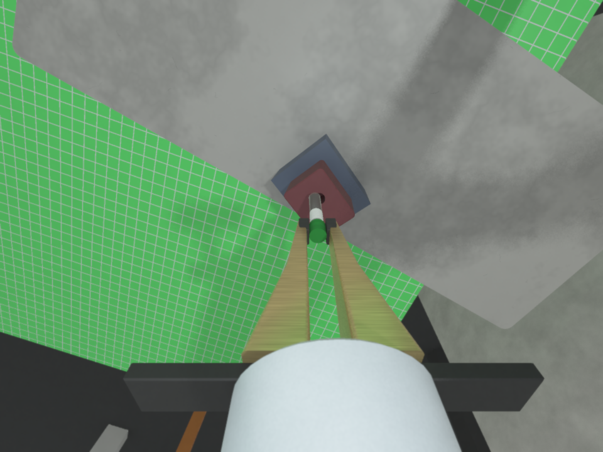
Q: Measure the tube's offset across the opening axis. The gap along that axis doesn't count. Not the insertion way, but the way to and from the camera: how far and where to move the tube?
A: 3.3 mm farther from the camera

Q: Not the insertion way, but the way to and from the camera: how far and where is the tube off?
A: 3.3 mm too close to the camera

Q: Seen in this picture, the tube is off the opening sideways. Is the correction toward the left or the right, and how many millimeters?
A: Toward the right, 3.7 mm

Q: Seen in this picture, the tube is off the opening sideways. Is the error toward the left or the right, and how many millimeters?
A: Toward the left, 3.7 mm

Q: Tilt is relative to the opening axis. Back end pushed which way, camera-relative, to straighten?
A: Toward the camera.

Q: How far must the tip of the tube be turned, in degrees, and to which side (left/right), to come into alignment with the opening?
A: 6 degrees, right

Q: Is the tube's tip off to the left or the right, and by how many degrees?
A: The left, 6°

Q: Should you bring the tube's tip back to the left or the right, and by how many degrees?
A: The right, 6°
